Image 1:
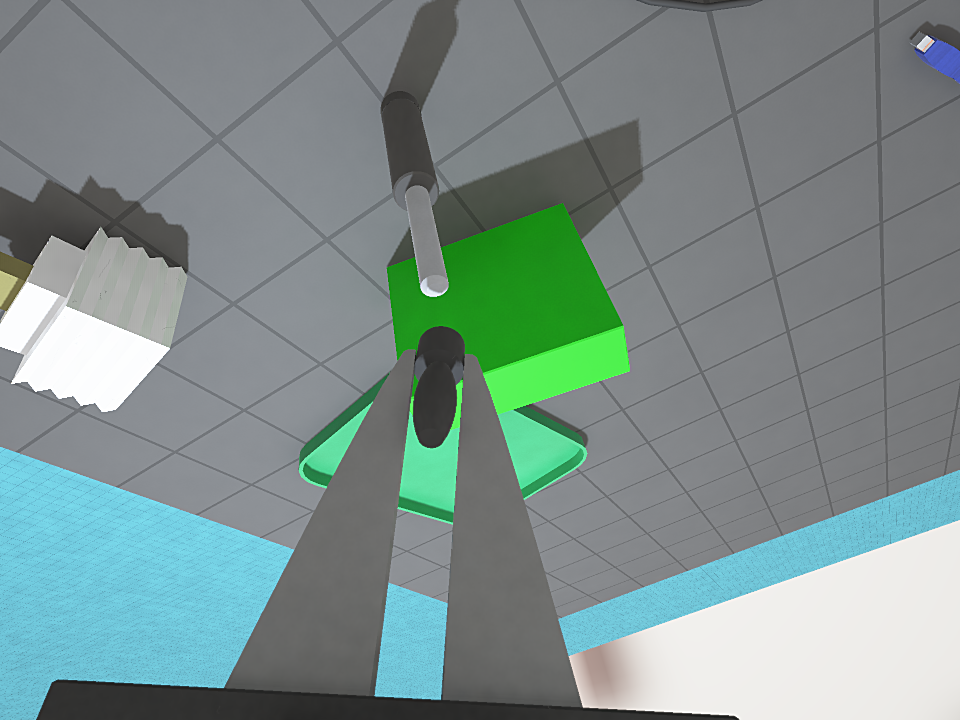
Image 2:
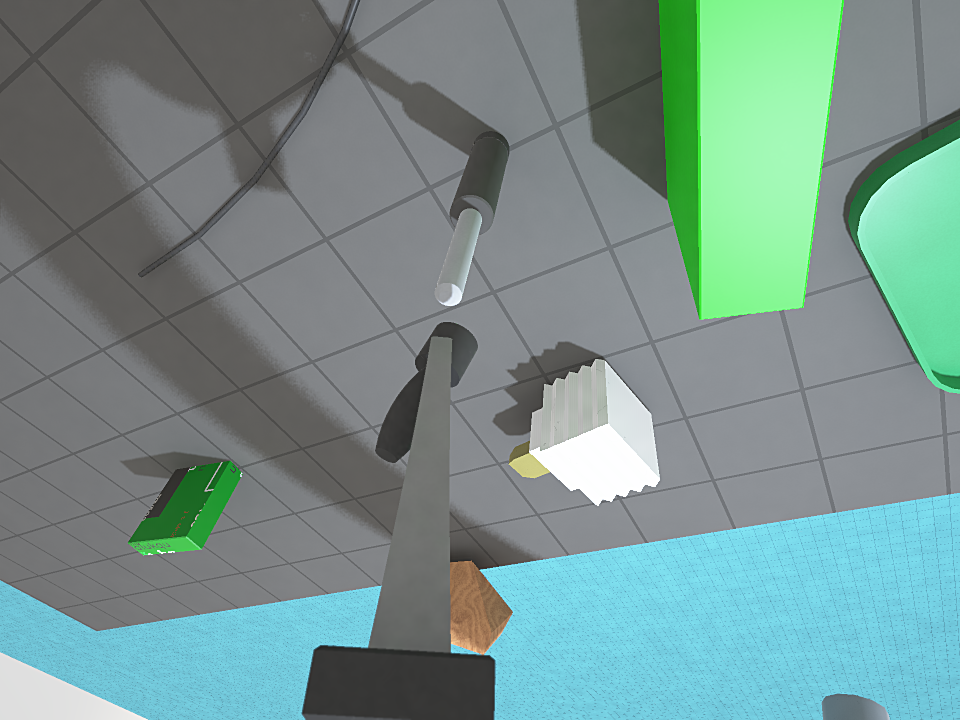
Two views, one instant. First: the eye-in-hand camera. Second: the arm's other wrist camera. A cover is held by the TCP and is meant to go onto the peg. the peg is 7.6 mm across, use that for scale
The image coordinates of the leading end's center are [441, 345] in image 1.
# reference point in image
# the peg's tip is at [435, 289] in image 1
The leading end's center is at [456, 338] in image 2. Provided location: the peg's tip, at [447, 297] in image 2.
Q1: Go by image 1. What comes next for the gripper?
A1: Swing the cover's tail end 9° to the right and 17° away from the viewer, pivoting on its leading end. Shift the cover 1 mm to the right and 5 mm toward the viewer. Then push it straight on.
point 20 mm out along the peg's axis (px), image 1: [445, 343]
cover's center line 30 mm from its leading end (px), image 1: [433, 419]
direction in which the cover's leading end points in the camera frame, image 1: [0.01, -0.54, 0.84]
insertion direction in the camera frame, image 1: [-0.18, -0.74, 0.65]
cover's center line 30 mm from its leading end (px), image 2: [399, 432]
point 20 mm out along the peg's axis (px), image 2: [433, 344]
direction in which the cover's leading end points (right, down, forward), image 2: [0.40, -0.72, 0.57]
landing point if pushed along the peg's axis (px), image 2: [465, 302]
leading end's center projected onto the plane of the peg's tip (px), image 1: [433, 304]
